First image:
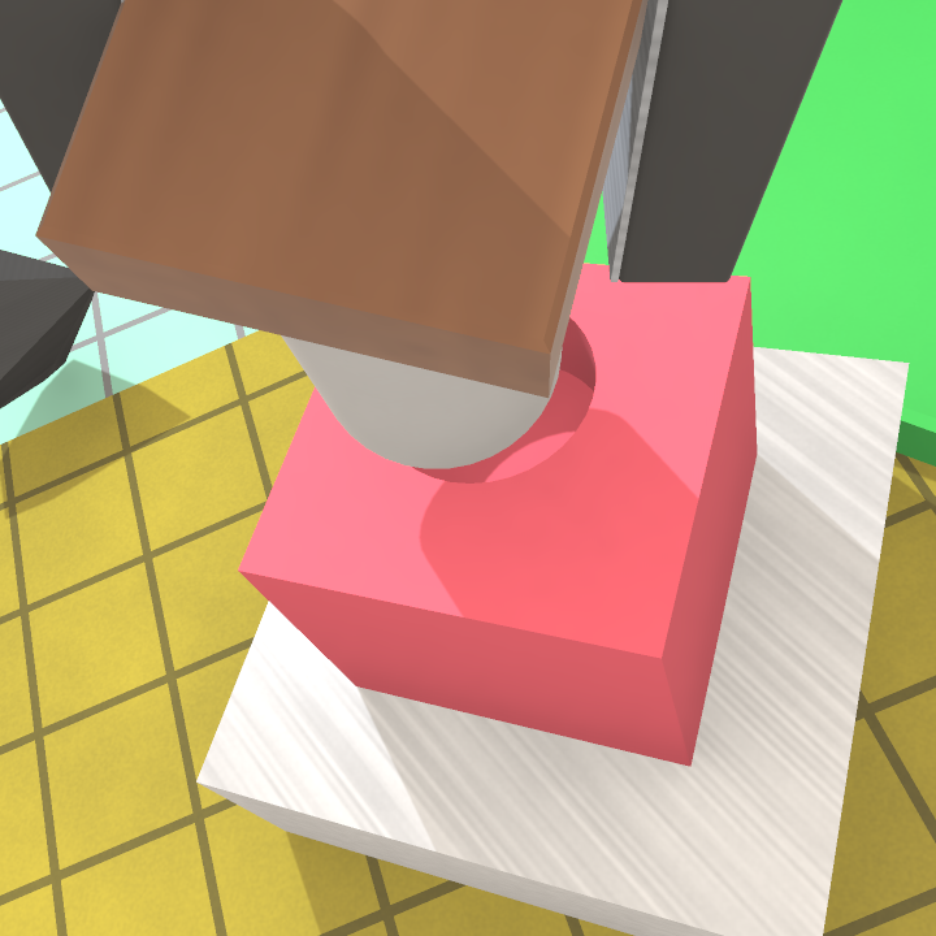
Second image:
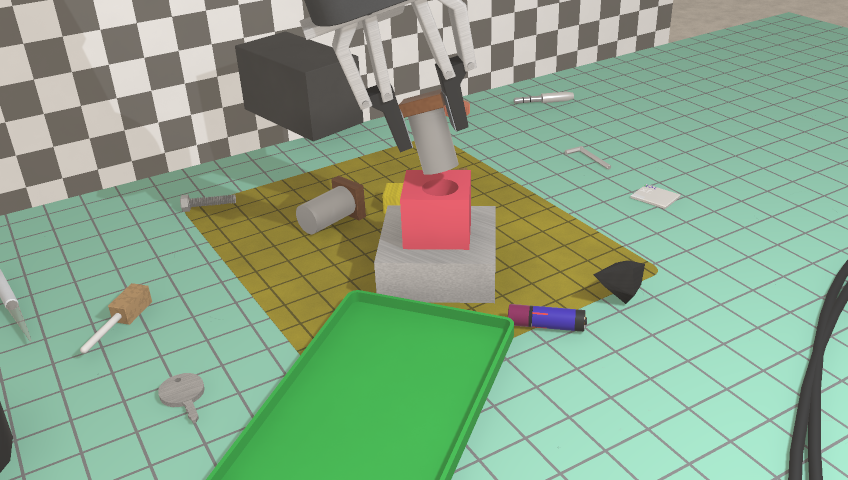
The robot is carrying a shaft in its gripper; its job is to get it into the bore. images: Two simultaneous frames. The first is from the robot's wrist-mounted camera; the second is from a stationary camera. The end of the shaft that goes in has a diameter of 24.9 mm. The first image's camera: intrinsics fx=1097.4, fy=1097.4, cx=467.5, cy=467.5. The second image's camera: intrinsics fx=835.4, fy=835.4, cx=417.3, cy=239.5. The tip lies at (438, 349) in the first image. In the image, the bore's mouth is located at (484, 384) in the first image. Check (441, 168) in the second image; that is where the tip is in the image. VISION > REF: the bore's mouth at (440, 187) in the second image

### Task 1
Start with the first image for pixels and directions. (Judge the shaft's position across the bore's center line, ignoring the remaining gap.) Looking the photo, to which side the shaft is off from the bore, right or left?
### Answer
Left

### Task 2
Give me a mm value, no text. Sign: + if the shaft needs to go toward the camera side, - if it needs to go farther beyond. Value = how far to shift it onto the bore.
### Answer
-2.8

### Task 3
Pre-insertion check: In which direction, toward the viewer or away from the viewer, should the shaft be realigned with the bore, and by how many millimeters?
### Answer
Away from the viewer, 2.8 mm

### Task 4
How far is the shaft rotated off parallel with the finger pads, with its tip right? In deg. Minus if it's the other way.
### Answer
3.5

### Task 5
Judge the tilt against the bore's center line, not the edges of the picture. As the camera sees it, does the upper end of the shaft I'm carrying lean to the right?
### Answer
Yes

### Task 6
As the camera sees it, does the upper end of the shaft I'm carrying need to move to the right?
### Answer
No

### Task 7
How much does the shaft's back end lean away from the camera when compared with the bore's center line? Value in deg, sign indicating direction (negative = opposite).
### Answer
-19.6
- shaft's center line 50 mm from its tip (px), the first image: (361, 61)
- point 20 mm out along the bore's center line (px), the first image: (436, 270)
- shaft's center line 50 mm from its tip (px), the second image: (421, 98)
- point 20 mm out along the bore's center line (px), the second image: (439, 161)
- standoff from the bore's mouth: 12.4 mm
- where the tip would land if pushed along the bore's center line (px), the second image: (441, 184)
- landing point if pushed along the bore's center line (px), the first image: (467, 413)
